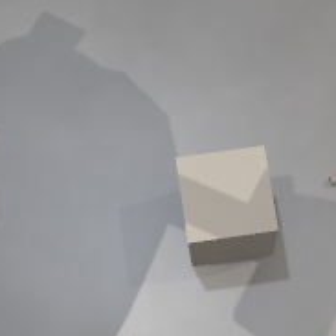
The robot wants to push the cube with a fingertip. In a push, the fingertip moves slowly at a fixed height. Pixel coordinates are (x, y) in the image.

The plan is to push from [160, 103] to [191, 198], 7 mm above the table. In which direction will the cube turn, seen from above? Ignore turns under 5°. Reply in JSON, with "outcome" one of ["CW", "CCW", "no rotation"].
{"outcome": "CCW"}
